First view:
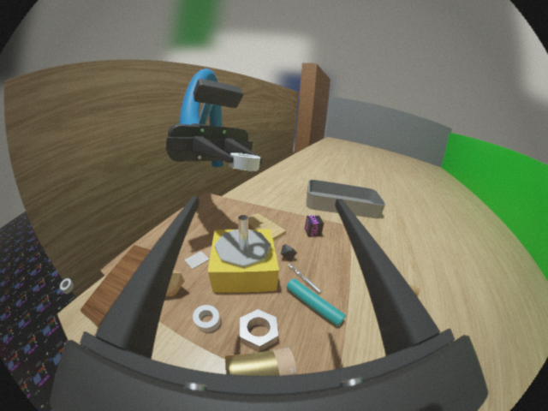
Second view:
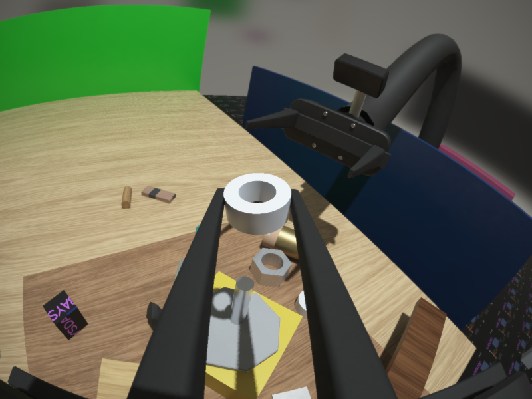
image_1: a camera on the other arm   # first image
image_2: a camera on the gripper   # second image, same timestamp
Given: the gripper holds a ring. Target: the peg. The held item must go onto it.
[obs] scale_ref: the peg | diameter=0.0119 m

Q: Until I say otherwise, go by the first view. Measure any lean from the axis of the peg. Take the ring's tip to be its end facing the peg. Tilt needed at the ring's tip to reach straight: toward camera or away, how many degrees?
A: Away, 9°

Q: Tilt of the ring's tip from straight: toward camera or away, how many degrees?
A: Toward, 9°

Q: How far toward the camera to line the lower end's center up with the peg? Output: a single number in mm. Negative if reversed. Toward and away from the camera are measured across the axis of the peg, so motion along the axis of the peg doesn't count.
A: 2.3

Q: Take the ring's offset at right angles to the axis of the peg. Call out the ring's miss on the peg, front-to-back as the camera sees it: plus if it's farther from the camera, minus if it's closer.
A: +2.3 mm

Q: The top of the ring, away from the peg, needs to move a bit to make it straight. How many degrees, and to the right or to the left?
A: 7° to the left

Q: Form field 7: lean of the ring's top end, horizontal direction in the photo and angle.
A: Right, 7°
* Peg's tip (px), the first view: (243, 217)
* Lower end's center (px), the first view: (243, 167)
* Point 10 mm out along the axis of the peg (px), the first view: (243, 209)
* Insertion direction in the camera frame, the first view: [-0.07, 0.88, 0.48]
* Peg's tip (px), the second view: (245, 283)
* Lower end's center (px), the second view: (257, 212)
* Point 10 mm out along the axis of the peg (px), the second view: (247, 273)
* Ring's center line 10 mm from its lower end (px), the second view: (257, 196)
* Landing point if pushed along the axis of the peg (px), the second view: (242, 285)
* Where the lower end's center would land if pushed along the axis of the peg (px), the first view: (243, 216)
